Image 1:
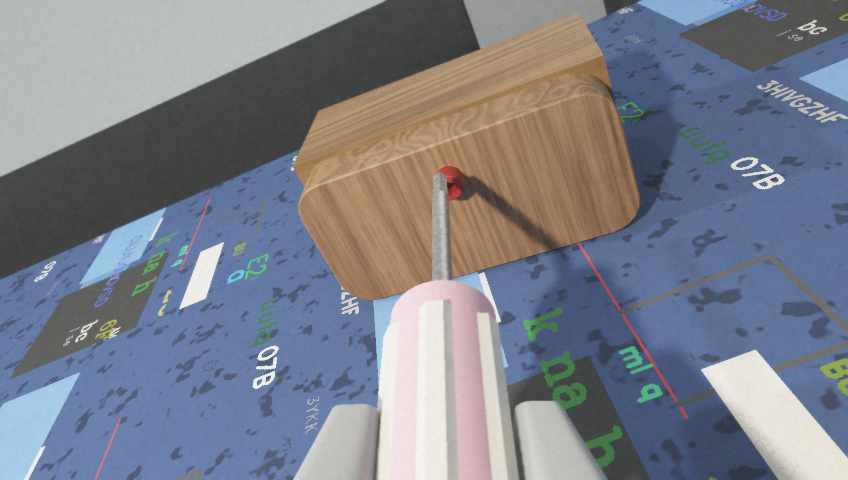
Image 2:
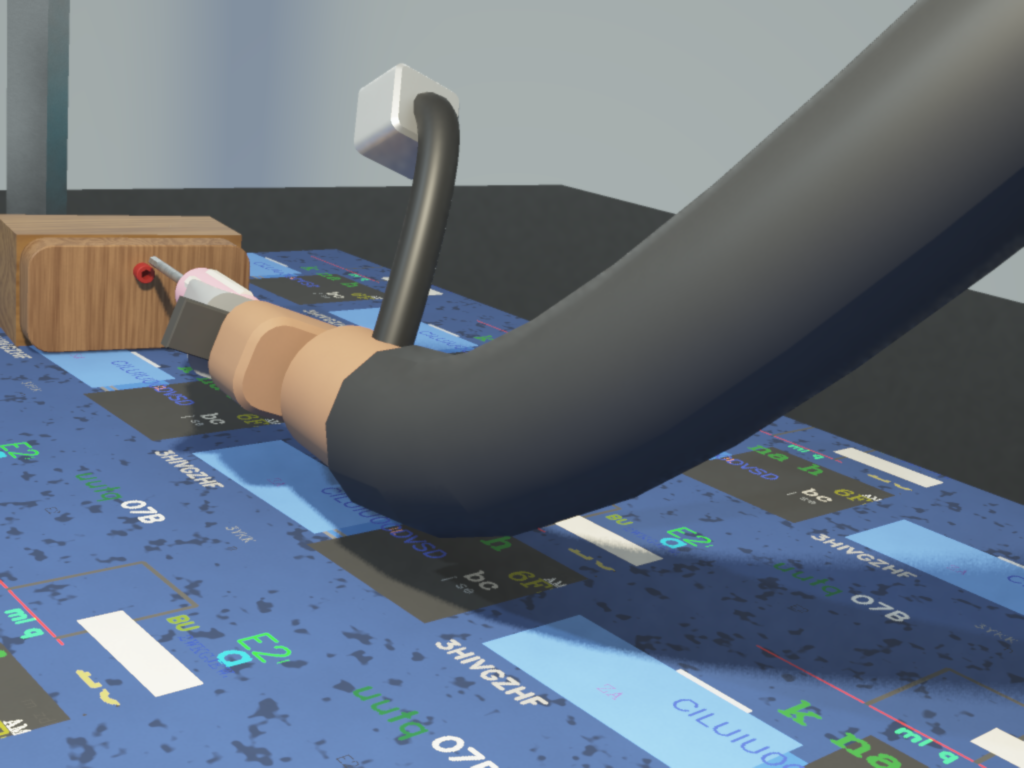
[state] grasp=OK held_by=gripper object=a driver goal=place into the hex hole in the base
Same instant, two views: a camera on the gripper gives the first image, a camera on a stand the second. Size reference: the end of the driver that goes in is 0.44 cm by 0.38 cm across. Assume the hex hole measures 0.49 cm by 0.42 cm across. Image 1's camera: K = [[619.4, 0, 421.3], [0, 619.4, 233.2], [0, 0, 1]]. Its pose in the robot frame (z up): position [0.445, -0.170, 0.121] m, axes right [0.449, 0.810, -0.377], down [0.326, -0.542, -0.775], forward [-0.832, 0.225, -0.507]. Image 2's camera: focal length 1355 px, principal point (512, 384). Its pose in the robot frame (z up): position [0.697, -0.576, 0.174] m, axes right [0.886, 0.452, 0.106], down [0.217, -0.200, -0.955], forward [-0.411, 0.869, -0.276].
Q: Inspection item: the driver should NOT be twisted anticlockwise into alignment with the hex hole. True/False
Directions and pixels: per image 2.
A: False
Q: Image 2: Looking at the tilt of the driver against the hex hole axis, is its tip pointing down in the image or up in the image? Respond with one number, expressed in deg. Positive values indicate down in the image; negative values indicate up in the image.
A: -1
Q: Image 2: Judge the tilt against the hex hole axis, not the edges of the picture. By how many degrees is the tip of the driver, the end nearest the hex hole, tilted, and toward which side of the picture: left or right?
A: 2° to the left
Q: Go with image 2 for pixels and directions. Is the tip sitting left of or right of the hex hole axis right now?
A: right
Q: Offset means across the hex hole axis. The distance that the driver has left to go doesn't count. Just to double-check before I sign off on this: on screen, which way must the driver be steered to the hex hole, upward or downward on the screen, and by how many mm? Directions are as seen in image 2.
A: Downward, 7.9 mm
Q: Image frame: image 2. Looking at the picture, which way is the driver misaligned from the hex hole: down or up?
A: Up
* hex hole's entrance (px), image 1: (449, 188)
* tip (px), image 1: (439, 178)
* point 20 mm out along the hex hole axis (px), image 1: (448, 227)
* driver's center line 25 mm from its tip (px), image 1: (441, 229)
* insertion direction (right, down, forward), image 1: [0.05, -0.56, 0.82]
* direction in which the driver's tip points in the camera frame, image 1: [0.01, -0.56, 0.83]
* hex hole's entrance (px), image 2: (146, 274)
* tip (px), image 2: (153, 260)
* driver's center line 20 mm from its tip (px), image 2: (168, 271)
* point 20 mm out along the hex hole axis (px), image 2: (159, 285)
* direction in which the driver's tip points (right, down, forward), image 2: [-0.54, -0.30, 0.79]
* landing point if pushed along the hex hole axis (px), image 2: (147, 257)
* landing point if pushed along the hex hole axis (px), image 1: (440, 165)
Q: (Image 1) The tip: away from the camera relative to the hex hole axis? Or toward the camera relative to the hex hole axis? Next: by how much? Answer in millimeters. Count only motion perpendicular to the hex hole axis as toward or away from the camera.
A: 7.6 mm toward
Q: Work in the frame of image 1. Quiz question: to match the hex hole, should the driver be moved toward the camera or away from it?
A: Away from it
